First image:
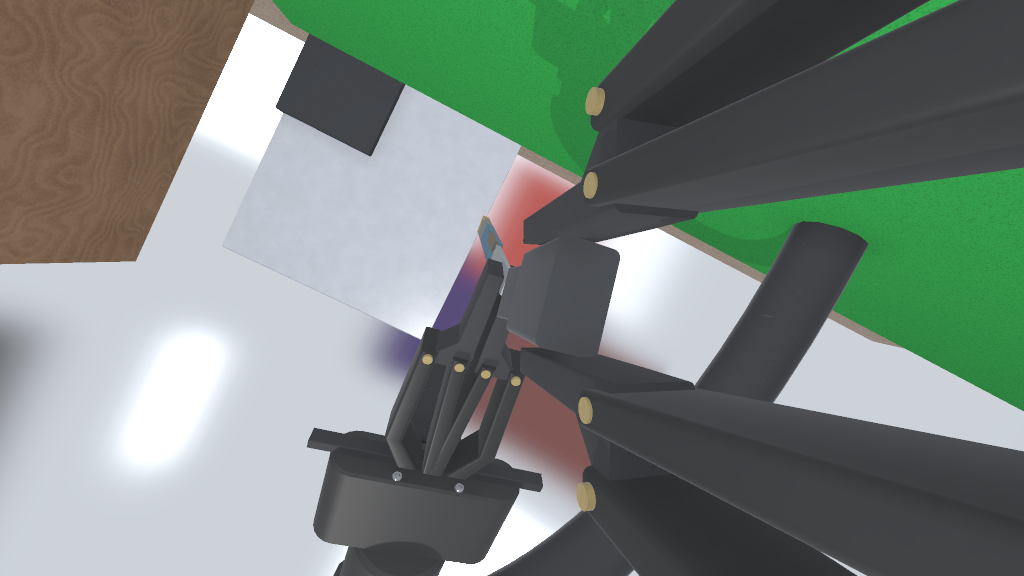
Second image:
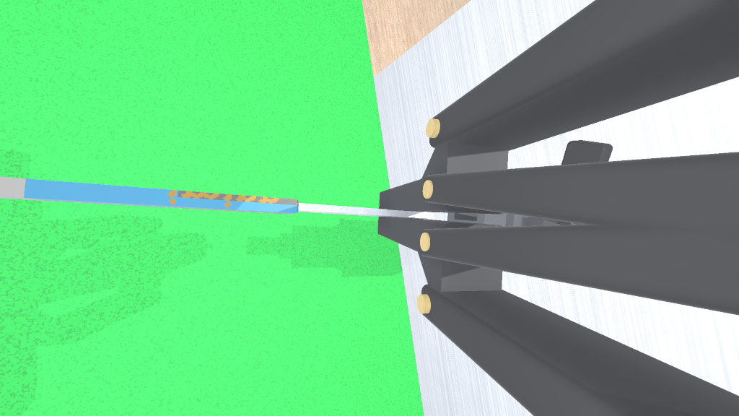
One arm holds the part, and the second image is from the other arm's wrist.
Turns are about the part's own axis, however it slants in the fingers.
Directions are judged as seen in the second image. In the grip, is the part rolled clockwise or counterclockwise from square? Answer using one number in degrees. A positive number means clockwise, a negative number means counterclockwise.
-13
